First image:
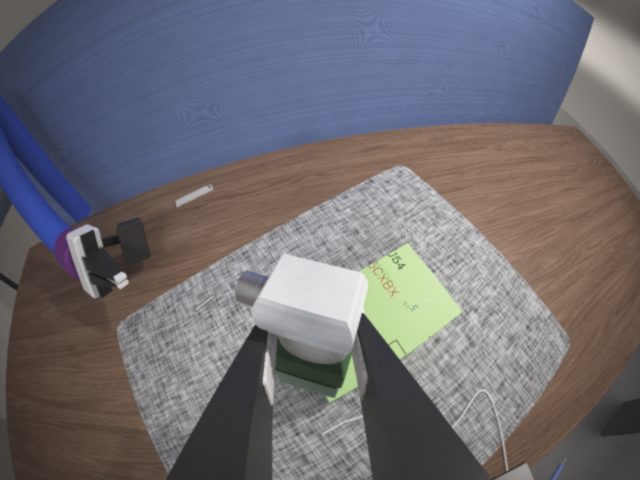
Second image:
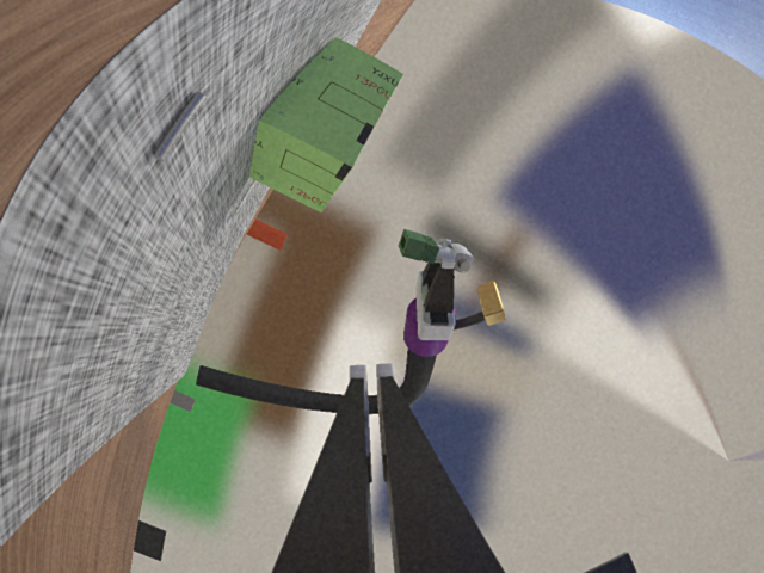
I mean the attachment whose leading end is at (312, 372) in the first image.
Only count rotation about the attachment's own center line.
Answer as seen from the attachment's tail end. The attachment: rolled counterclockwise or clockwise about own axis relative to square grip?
Clockwise

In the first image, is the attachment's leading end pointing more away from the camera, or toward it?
Away

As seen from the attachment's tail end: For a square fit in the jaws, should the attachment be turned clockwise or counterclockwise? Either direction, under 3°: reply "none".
Counterclockwise

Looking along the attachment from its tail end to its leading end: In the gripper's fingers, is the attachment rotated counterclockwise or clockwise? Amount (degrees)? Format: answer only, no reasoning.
Clockwise, 21°
